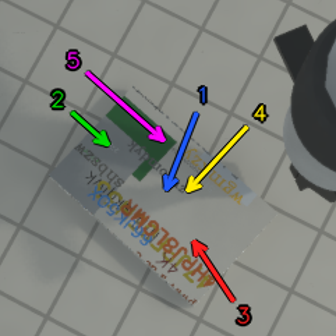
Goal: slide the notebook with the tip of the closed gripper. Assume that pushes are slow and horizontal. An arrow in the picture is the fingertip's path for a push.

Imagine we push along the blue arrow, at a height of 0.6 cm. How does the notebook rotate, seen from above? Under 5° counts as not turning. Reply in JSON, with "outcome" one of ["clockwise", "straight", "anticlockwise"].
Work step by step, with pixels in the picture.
The push goes from (196, 114) to (166, 188).
In the picture, it goes mostly down.
The center of mass is at (162, 195).
The push's line passes through the center of mass.
Pushing down, through the center of mass, slides it with almost no turn.
Answer: {"outcome": "straight"}
